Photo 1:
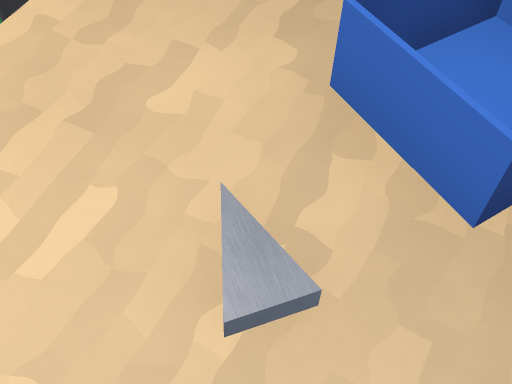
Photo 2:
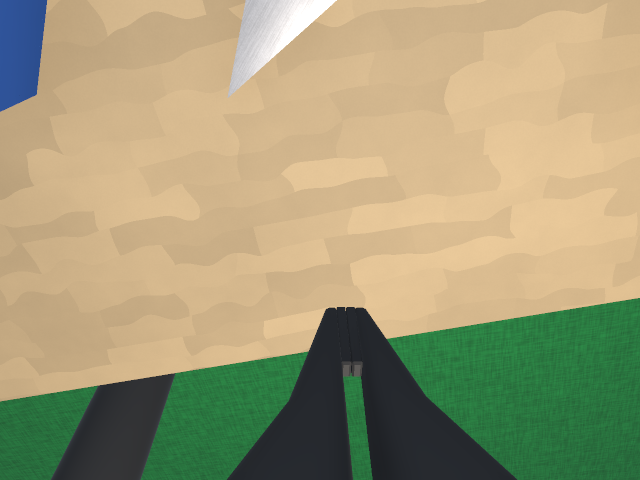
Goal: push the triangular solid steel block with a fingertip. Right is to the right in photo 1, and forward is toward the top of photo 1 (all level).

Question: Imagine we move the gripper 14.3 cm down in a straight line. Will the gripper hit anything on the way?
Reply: No.
